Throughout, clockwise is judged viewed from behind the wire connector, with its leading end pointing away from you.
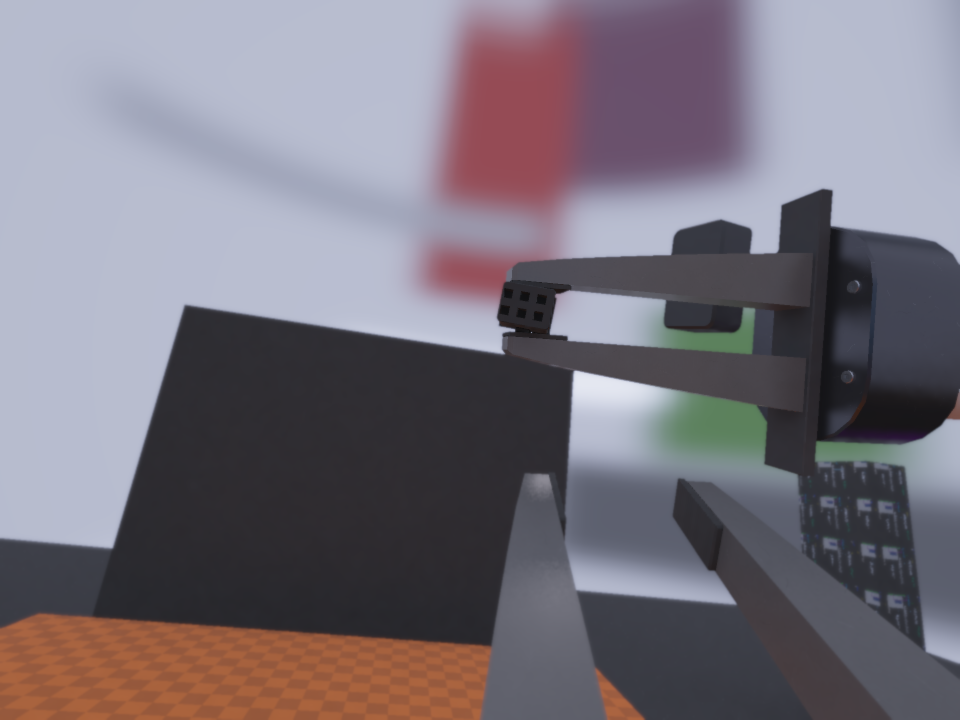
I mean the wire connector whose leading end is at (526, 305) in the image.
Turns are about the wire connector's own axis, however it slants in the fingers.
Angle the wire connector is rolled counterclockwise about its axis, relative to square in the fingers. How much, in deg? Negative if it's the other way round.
+8

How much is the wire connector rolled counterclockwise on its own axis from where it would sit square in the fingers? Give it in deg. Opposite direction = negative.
+8
